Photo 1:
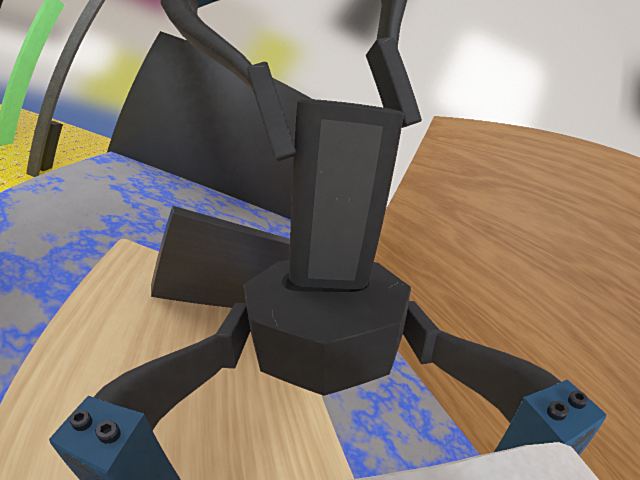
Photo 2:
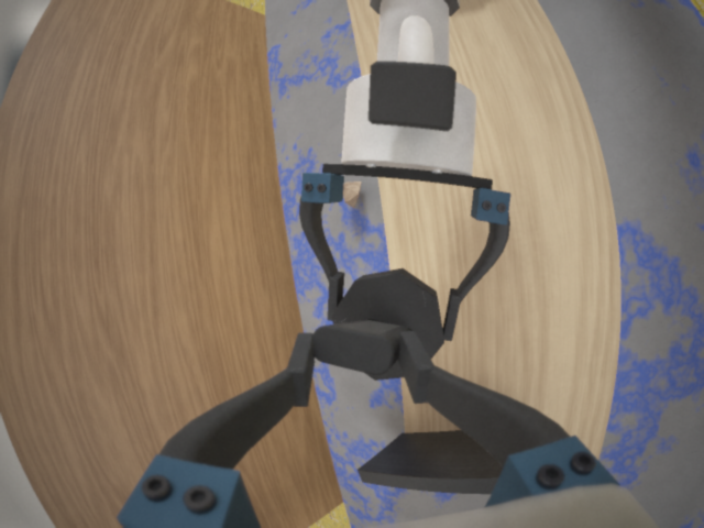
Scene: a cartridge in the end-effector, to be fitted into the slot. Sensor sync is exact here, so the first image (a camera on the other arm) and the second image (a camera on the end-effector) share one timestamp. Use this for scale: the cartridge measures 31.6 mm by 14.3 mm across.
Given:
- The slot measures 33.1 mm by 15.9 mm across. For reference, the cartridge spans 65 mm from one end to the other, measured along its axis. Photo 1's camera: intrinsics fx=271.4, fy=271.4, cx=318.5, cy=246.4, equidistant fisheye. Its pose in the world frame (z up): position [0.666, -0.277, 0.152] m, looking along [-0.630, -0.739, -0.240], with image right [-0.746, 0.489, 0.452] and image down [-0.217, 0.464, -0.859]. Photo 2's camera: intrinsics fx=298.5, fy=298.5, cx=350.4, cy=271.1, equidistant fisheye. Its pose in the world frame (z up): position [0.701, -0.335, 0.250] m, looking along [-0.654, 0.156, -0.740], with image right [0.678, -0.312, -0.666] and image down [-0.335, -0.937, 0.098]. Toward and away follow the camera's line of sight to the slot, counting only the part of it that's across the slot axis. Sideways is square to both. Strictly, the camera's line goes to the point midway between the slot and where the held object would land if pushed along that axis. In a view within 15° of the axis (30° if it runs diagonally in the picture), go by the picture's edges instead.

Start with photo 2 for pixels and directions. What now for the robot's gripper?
Tilt the cartridge's back end 8 degrees to the right and 11 degrees away from the viewer, pivoting on its leading end. Twist it 4 degrees clockwise, as seen from its back end. Move the cartridge 1.9 mm to the right and 2.1 mm away from the viewer. Then slide it straight in.
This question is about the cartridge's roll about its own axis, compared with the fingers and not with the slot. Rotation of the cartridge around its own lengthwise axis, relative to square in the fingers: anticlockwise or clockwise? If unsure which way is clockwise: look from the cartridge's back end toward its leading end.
Clockwise
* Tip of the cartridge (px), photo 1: (328, 277)
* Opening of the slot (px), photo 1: (325, 280)
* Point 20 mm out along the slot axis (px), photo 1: (325, 234)
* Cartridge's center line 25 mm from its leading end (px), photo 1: (336, 221)
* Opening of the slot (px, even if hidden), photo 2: (386, 338)
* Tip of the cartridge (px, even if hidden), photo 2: (384, 335)
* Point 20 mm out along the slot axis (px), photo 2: (381, 350)
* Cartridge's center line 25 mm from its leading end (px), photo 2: (374, 339)
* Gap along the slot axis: 2.7 mm
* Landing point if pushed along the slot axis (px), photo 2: (384, 333)
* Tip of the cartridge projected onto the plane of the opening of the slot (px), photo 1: (328, 283)
